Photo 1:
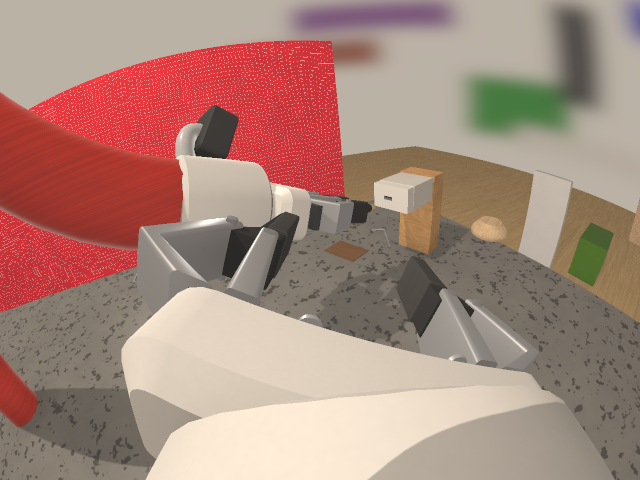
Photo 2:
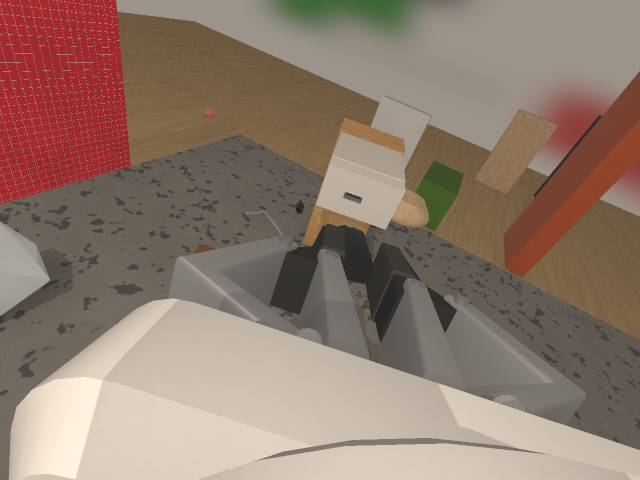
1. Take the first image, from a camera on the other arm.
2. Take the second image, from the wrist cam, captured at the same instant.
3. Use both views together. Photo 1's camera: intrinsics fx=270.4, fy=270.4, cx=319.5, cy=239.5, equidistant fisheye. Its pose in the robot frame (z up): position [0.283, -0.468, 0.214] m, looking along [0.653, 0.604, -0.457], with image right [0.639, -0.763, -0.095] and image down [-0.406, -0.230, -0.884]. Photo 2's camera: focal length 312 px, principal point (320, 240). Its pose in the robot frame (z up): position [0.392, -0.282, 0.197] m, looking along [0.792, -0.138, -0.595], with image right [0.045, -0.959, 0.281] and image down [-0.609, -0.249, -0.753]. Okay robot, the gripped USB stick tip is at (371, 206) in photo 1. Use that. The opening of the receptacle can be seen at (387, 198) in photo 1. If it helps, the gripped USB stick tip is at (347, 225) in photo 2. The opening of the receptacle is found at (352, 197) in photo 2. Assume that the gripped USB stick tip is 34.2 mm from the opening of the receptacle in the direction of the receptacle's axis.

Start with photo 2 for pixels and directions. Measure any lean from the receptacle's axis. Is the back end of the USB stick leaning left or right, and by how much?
Right, 9°
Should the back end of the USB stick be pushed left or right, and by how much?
Left, 9°
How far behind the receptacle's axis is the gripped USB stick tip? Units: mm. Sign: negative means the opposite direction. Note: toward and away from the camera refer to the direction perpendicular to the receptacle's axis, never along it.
0.0
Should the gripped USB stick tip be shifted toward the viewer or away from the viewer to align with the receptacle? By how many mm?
0.0 mm
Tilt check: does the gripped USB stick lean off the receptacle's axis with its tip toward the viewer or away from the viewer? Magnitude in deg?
10° away
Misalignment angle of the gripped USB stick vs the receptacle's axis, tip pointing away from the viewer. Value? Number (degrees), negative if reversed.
10
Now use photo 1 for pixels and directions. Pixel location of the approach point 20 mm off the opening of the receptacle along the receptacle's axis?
(378, 202)
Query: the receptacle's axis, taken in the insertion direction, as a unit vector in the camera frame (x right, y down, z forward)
[0.73, -0.37, 0.57]
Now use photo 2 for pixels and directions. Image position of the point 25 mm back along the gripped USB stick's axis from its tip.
(351, 246)
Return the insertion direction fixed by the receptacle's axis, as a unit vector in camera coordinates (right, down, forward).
[0.17, -0.57, 0.80]
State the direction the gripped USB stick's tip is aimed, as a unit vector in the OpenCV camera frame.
[0.00, -0.45, 0.89]
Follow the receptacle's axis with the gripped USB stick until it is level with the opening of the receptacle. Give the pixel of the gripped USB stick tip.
(352, 198)
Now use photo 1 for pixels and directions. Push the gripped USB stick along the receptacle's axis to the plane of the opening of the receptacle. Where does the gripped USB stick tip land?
(387, 198)
